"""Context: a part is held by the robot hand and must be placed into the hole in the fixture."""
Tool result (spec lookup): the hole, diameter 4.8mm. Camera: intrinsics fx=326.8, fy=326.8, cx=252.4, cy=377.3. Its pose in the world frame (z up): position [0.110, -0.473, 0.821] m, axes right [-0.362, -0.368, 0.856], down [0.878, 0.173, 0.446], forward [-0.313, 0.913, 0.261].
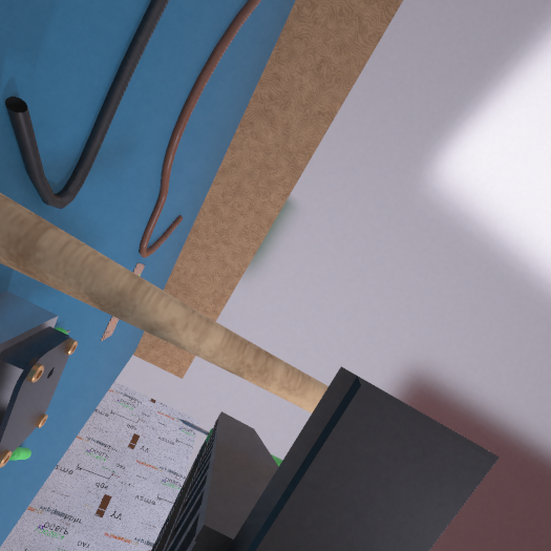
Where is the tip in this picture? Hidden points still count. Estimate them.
(179, 419)
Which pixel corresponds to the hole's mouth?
(51, 373)
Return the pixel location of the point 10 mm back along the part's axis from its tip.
(200, 429)
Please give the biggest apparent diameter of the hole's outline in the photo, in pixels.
13 px
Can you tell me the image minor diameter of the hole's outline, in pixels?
3 px
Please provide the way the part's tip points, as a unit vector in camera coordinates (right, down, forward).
[-0.87, -0.47, -0.14]
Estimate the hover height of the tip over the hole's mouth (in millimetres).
53.4 mm
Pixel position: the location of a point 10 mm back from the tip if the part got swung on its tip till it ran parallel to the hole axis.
(200, 428)
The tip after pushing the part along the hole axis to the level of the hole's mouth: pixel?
(54, 363)
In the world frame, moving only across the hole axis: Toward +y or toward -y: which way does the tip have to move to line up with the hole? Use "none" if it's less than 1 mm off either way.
+y
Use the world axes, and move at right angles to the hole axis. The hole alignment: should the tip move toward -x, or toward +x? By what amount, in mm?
+x, 3.7 mm
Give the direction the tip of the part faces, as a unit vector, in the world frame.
[-0.05, 0.11, -0.99]
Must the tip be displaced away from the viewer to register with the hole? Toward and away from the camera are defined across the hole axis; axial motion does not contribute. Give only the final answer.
Yes
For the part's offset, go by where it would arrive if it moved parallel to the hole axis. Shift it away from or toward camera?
Away
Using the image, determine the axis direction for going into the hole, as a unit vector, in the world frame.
[0.00, 0.00, -1.00]
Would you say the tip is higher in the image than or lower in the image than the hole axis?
Higher
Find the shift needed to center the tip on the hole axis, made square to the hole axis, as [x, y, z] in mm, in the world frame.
[3.7, 3.3, 0.0]
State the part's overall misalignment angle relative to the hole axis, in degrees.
7°
